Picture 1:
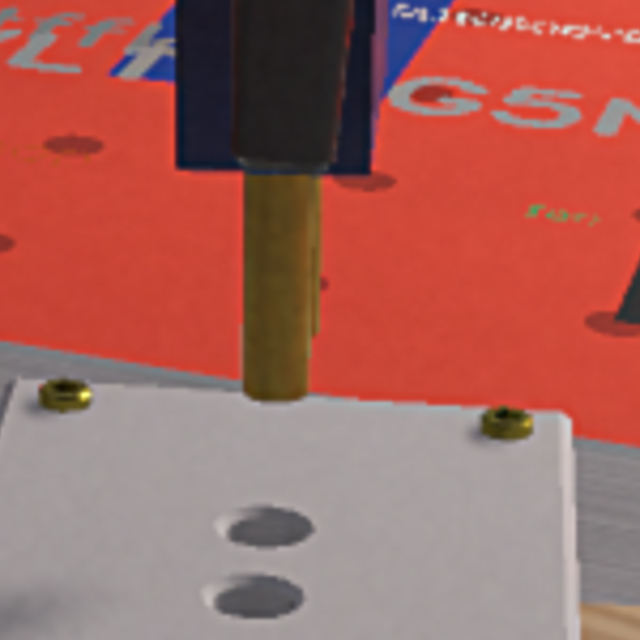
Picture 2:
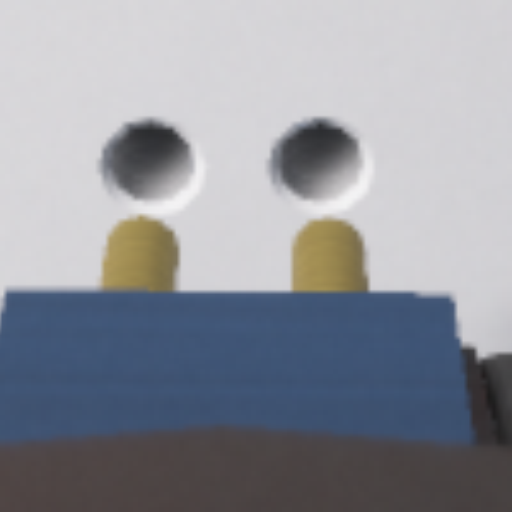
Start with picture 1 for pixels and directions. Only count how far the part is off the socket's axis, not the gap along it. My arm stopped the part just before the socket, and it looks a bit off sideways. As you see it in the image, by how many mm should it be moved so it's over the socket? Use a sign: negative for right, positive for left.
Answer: +1.0 mm
